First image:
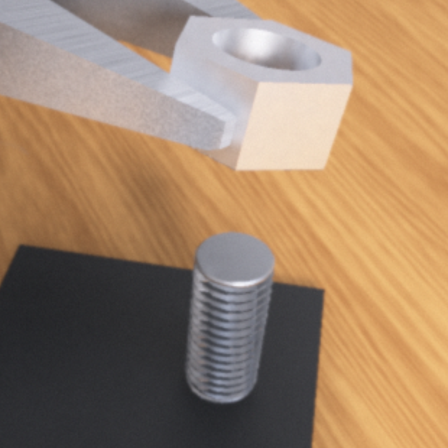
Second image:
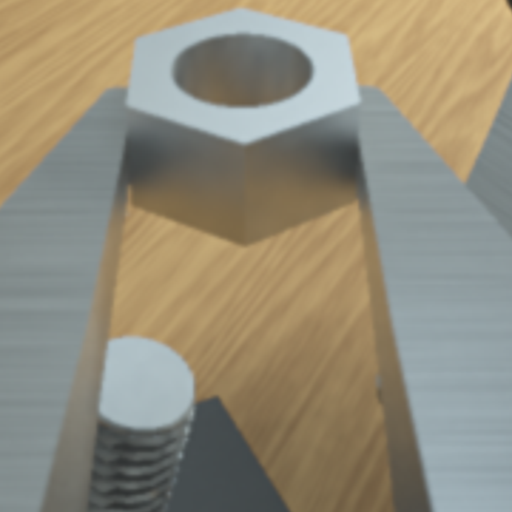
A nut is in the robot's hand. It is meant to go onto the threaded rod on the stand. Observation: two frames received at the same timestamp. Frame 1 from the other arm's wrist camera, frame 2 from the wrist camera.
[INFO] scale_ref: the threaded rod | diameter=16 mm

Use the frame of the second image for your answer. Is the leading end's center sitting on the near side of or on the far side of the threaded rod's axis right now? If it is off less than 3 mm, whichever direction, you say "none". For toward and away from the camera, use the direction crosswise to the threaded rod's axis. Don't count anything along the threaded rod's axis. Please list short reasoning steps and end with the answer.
The second image: leading end at (243, 167), threaded rod at (138, 380)
The first image: leading end at (244, 131), threaded rod at (234, 256)
Let g be the gap along the axis, d the offset away from the second image's camera, and s the offset to the right in the second image
s ≈ 5.8 mm
In the second image it looks 25.5 mm out along the axis: 0.69 g + 0.72 d - 0.02 s = 25.5
In the first image it looks 19.8 mm out along the axis: 0.74 g - 0.44 d - 0.5 s = 19.8
Solving: g = 33.0 mm, d = 3.9 mm
Answer: Far side
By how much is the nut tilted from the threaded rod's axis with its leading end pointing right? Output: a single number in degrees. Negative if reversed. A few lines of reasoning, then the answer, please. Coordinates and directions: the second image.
Leading end at (243, 167)
10 mm back along its center line: (242, 95)
If it were straight, that would be at (262, 97)
The difference has a component of 19.4 px left
At about 8.58 px/mm, that's 19.4 / 8.58 = 2.3 mm
Its top leans asin(2.3 / 10) = 13° that way, so its leading end points right
Answer: 13
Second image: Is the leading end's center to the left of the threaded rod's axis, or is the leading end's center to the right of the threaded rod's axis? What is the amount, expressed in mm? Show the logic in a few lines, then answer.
Leading end at (243, 167), threaded rod at (138, 380)
Gap along the axis ≈ 32.9 mm
Pushed straight on, it lands at (187, 370)
Its miss has a component of 44.7 px right
Scale that way ≈ 7.76 px/mm
Offset = 44.7 / 7.76 = 5.8 mm
Answer: Right, 5.8 mm
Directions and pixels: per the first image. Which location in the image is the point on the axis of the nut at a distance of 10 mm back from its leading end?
(260, 71)
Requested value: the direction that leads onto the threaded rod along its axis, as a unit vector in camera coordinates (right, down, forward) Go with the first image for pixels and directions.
[0.02, 0.70, 0.71]
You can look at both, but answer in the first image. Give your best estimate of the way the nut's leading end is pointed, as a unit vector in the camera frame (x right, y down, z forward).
[-0.15, 0.79, 0.59]
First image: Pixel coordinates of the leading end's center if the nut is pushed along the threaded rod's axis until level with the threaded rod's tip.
(227, 280)
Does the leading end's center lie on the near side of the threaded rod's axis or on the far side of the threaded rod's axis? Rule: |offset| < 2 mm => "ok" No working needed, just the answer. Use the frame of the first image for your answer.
Near side
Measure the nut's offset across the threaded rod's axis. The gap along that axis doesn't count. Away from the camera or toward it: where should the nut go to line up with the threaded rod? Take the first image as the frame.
Away from it
